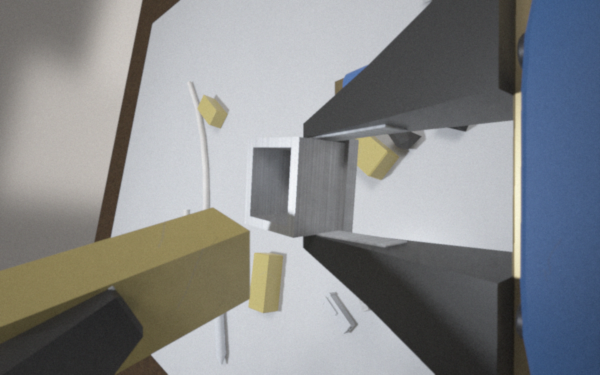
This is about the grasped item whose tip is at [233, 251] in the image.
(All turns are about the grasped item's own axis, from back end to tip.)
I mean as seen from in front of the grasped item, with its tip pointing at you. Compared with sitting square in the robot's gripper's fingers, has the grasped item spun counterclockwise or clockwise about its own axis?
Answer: counterclockwise

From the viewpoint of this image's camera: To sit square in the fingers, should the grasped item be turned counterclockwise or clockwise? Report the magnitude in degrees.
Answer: counterclockwise, 12.6°
